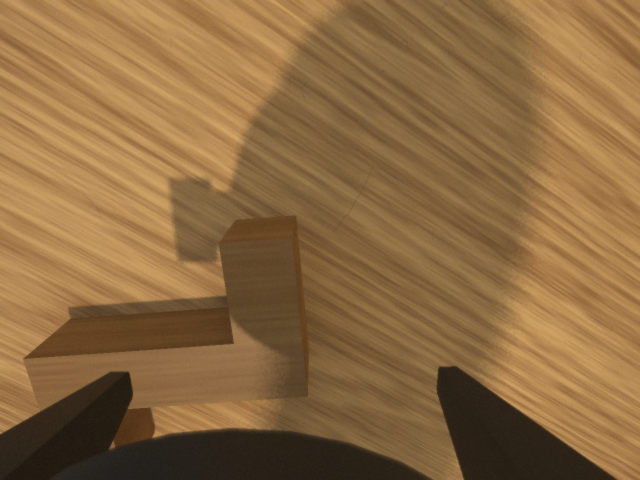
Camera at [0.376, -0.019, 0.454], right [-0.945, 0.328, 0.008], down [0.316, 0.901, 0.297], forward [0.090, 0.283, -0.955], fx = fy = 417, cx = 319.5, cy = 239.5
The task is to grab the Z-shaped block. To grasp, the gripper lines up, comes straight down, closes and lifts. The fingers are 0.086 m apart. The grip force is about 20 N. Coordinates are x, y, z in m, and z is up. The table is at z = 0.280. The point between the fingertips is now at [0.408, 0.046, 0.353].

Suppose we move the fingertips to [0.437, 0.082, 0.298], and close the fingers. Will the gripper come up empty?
Yes.

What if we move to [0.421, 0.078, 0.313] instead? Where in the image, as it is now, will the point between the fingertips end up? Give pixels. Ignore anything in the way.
[288, 391]

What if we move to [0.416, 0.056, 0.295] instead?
[284, 317]

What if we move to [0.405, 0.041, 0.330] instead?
[292, 320]
